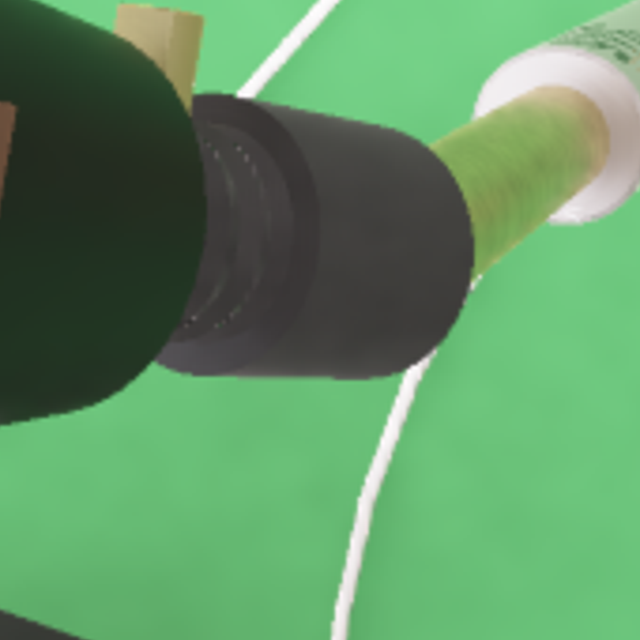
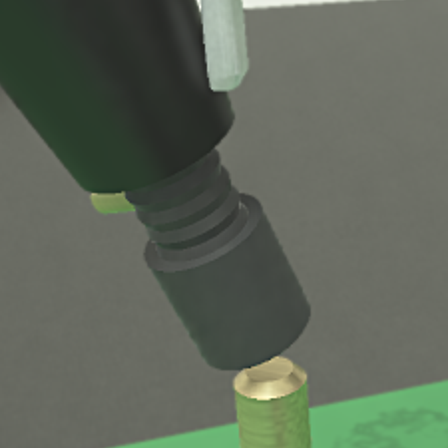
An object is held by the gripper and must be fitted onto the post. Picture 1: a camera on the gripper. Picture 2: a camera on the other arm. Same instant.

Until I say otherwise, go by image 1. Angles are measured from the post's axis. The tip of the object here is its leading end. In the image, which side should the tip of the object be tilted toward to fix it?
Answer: Left
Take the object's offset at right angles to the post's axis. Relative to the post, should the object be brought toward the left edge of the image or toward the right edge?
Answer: It should be brought toward the left edge.
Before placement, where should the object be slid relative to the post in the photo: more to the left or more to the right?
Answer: It should be slid more to the left.
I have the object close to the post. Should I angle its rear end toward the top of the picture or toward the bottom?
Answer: Bottom
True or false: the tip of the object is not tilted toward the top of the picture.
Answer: True
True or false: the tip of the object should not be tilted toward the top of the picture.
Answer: False
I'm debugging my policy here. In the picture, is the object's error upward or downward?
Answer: Upward
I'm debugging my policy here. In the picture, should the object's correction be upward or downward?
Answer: Downward
